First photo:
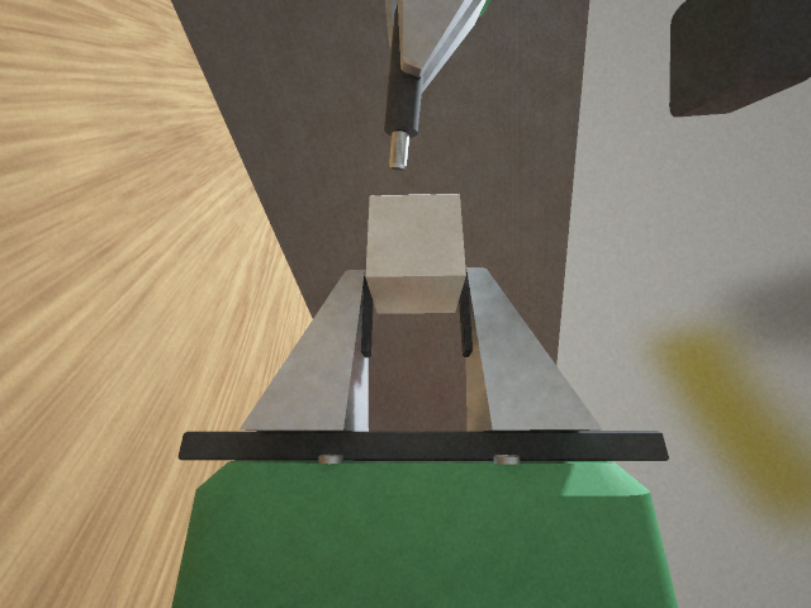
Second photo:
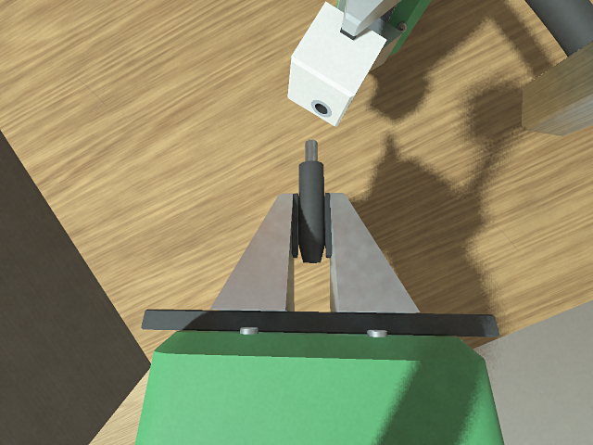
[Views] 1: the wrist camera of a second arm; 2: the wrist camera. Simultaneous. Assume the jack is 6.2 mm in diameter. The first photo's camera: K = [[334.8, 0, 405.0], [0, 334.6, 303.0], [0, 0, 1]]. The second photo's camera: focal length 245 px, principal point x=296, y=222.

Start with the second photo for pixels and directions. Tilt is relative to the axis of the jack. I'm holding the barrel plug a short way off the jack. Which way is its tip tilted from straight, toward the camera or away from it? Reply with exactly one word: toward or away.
away

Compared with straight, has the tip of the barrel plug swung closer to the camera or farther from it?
farther

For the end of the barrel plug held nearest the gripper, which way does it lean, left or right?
right
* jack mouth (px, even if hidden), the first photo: x=399, y=213
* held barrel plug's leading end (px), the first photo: x=397, y=168
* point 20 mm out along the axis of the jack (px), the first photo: x=399, y=163
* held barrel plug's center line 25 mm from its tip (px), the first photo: x=405, y=83
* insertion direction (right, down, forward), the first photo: [0.00, 0.93, -0.38]
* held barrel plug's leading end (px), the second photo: x=311, y=141
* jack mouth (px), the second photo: x=321, y=108
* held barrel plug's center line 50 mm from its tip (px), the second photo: x=311, y=261
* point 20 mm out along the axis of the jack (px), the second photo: x=298, y=147
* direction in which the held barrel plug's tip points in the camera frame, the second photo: [0.01, -0.98, 0.19]
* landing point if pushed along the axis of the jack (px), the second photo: x=327, y=113
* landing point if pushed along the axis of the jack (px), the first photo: x=396, y=206
